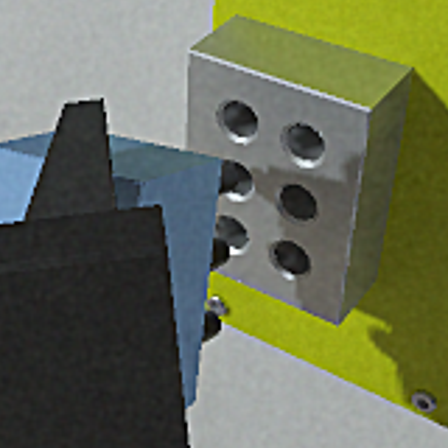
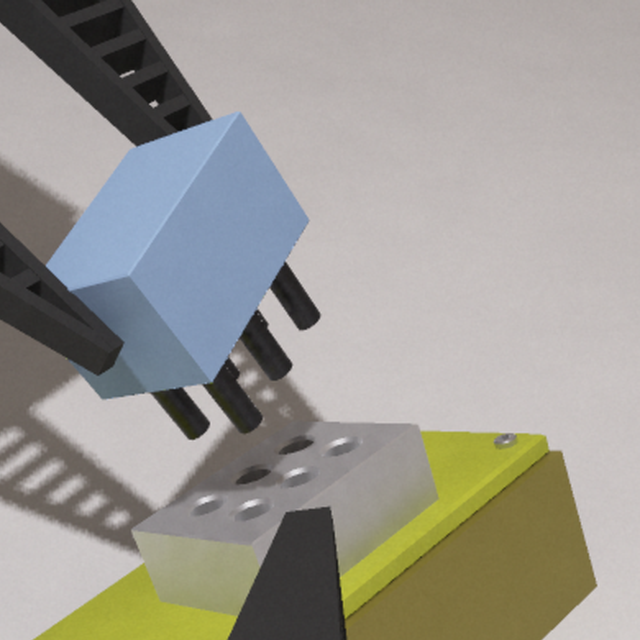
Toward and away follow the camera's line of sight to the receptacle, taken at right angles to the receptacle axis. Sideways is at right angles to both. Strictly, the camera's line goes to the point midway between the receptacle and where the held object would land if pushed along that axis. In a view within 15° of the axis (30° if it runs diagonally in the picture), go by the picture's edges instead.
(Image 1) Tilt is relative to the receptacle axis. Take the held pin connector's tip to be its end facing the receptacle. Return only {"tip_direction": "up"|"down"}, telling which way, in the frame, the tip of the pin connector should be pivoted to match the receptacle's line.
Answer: {"tip_direction": "up"}
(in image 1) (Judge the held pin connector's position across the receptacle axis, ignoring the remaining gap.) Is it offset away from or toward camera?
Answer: Away
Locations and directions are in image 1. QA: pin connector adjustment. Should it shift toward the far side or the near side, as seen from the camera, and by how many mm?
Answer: Near side, 1.9 mm
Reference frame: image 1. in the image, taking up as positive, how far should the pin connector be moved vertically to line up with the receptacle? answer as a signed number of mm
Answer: -3.1 mm
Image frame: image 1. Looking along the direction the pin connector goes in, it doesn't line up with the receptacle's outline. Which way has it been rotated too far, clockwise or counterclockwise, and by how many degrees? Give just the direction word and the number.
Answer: counterclockwise 8
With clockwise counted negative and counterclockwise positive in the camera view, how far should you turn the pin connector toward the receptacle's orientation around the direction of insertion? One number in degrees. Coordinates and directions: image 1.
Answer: -8°
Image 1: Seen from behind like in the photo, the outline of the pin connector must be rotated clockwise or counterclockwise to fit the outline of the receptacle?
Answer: clockwise
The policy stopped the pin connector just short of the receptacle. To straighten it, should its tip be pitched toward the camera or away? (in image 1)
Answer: Its tip should be pitched toward the camera.
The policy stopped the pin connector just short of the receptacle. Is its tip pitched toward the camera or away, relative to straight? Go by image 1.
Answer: Its tip is pitched away from the camera.
